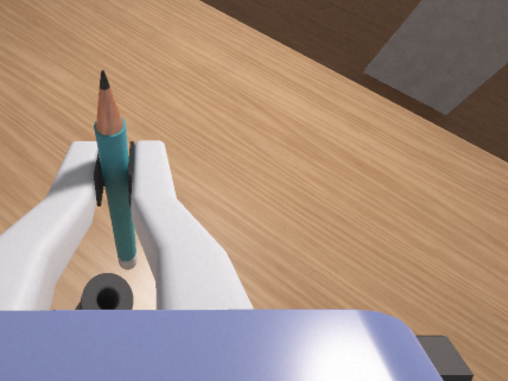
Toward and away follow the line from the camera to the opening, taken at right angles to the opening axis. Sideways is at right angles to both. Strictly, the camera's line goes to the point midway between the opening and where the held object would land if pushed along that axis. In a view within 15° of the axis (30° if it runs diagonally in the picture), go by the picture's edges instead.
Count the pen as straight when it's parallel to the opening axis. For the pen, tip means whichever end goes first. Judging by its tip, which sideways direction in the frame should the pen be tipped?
Left
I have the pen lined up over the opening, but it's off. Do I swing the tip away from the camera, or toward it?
Toward the camera.
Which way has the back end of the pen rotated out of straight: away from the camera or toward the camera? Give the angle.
Toward the camera, 6°
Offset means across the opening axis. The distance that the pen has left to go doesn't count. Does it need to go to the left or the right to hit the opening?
left
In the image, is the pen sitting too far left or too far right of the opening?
Right
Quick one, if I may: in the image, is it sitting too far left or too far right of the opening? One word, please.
right
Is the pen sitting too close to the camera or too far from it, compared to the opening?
Too far
